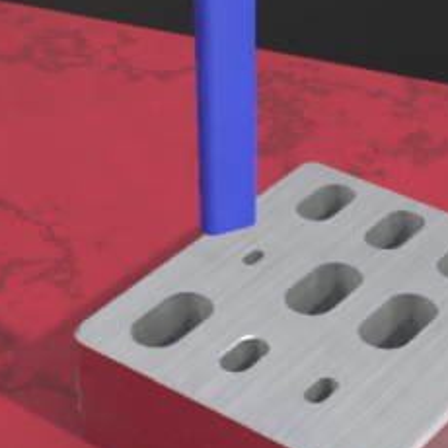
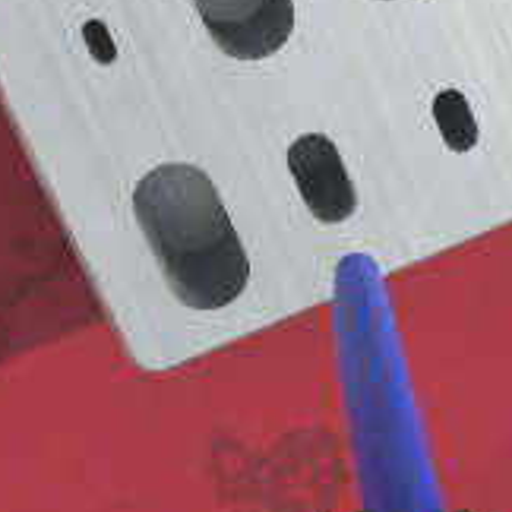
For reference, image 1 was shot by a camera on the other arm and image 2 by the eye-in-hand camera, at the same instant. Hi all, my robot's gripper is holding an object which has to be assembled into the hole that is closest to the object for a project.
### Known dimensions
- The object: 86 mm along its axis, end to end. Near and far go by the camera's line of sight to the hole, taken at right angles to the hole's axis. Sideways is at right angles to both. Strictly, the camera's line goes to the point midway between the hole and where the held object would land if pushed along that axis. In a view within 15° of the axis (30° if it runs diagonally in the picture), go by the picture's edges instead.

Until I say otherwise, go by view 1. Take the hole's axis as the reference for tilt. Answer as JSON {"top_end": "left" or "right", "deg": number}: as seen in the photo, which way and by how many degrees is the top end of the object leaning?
{"top_end": "left", "deg": 2.9}
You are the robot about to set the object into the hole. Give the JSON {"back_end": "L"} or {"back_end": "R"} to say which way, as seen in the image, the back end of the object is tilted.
{"back_end": "L"}
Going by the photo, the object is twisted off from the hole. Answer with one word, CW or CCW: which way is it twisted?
CW
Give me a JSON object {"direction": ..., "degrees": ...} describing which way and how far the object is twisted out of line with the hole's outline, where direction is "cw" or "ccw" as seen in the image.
{"direction": "cw", "degrees": 25.3}
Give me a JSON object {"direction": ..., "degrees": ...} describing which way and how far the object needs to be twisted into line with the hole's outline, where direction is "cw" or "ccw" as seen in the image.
{"direction": "ccw", "degrees": 25.3}
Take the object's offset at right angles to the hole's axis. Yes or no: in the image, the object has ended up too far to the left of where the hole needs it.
Yes
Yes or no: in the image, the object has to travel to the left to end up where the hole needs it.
No
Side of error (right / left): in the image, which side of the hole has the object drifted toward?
Left
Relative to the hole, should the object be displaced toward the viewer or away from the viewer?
Away from the viewer
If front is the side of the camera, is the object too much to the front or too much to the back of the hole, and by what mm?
Too much to the front, 1.3 mm.
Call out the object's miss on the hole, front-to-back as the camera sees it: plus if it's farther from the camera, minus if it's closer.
-1.3 mm
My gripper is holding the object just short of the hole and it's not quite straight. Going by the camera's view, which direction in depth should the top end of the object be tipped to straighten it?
Toward the camera
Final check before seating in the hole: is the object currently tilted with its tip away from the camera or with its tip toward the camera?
It is tilted with its tip 5.5° toward the camera.
